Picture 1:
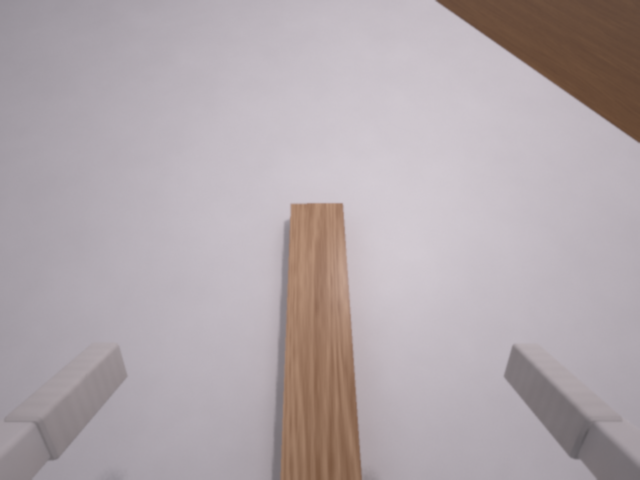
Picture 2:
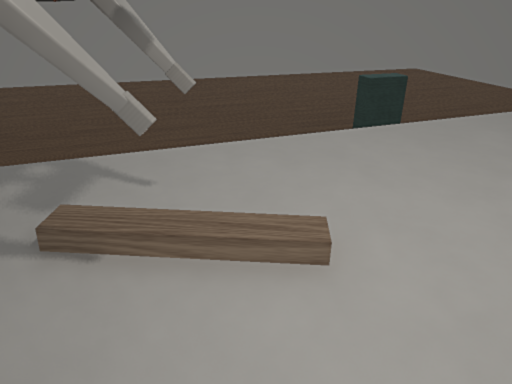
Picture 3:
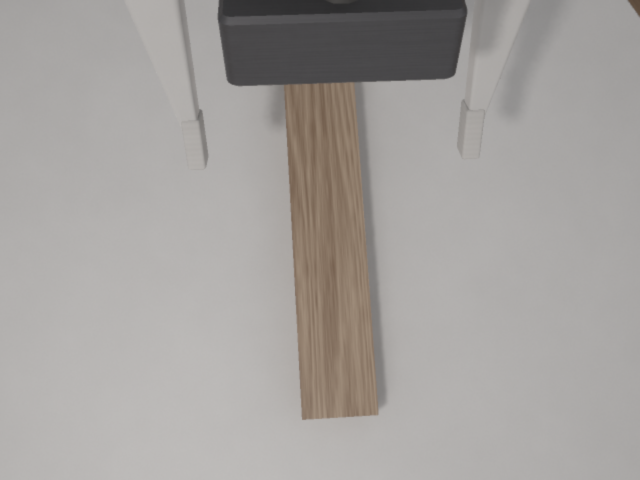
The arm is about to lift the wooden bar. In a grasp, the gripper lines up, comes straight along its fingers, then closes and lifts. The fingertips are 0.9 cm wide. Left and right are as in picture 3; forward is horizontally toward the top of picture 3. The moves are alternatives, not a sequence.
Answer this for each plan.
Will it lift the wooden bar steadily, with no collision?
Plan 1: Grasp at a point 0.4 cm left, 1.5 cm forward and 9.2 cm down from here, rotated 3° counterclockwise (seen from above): Yes
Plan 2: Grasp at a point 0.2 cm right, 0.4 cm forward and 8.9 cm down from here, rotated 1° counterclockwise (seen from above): Yes
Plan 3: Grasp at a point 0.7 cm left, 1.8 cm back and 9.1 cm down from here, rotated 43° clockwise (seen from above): No
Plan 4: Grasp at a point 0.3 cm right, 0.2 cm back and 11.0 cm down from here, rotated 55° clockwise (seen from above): No
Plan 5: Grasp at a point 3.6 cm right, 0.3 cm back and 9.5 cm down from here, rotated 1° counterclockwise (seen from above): No
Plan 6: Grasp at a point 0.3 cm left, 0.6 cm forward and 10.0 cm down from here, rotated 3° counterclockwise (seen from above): Yes
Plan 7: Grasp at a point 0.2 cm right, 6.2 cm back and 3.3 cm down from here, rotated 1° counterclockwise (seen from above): No
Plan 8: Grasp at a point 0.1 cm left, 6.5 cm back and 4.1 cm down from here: No
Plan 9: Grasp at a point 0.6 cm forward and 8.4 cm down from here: No
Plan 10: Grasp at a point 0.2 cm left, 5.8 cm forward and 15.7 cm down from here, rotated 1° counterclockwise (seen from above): No
